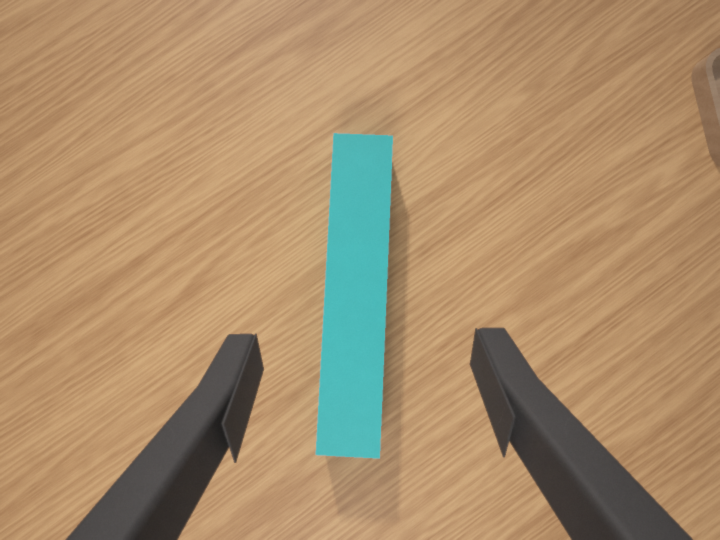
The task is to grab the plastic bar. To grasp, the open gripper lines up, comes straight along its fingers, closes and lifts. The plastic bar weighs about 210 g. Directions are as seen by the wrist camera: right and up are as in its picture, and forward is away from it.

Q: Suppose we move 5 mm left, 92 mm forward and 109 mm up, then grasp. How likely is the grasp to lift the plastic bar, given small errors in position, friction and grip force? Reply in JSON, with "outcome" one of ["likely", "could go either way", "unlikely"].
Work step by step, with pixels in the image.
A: Open fingertips: [292, 134] and [417, 130]
Their height above the table: 48 mm
Way in: clear.
Between the pads: nothing. They close 16 mm short of it.
Answer: {"outcome": "unlikely"}

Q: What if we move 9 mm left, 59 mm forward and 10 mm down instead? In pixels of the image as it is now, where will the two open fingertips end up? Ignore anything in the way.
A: [274, 346] and [420, 342]

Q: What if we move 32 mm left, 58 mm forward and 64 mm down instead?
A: [227, 453] and [374, 450]
